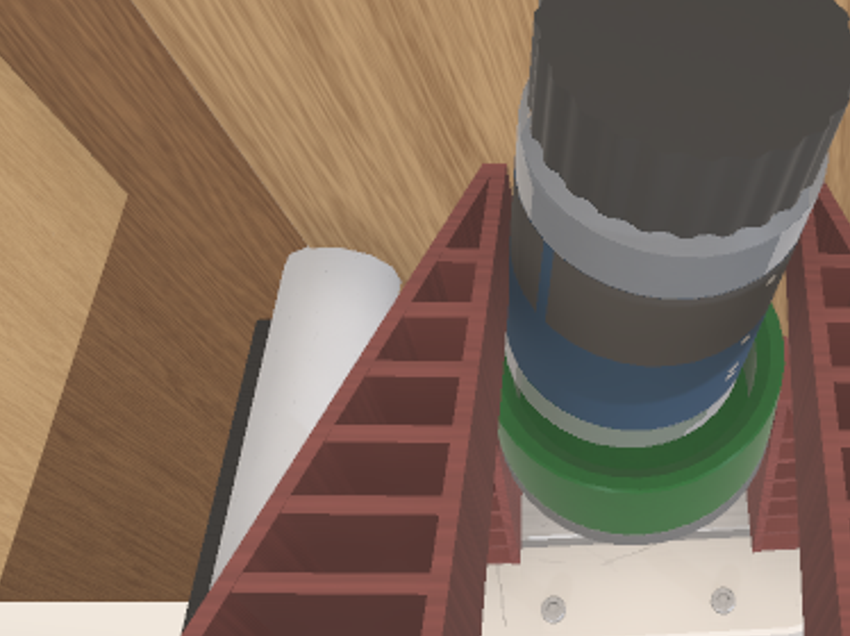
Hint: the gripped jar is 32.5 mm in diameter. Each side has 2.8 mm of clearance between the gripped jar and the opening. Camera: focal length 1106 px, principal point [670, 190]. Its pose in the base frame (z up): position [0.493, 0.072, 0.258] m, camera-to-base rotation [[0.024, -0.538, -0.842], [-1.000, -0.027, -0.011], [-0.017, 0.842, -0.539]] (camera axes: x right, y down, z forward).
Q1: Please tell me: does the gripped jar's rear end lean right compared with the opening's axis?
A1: yes
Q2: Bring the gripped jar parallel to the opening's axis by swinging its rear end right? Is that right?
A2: no
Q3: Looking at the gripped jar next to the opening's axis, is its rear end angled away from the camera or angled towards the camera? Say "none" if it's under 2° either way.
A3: none
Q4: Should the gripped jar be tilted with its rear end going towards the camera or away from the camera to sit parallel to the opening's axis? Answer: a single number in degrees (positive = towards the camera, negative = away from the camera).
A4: 0.9
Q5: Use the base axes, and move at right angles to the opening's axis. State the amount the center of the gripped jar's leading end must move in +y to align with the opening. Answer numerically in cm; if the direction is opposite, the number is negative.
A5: -0.13
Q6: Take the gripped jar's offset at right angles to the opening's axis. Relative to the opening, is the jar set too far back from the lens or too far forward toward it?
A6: Too far forward toward the lens, 8.1 mm.
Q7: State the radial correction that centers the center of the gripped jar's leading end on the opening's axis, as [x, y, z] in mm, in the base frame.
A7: [-0.4, -1.3, -8.2]
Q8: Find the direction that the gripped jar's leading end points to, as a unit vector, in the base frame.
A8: [-0.99, 0.13, 0.07]
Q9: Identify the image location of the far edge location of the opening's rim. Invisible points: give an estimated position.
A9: [632, 242]
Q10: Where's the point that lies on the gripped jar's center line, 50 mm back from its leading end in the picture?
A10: [681, 105]
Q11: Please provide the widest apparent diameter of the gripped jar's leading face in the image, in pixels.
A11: 207 px
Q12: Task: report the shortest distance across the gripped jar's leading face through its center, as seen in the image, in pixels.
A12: 181 px
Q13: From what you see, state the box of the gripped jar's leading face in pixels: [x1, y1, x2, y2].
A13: [518, 255, 723, 439]
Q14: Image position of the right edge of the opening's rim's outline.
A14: [757, 343]
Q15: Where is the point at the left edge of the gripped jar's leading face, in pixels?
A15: [518, 337]
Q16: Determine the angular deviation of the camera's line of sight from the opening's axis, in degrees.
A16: 27.4°
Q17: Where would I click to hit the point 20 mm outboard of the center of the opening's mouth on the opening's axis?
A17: [633, 279]
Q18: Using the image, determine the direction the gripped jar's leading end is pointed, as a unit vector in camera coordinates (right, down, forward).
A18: [-0.15, 0.59, 0.79]
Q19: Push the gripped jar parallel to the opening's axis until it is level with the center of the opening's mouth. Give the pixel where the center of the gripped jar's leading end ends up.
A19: [623, 394]
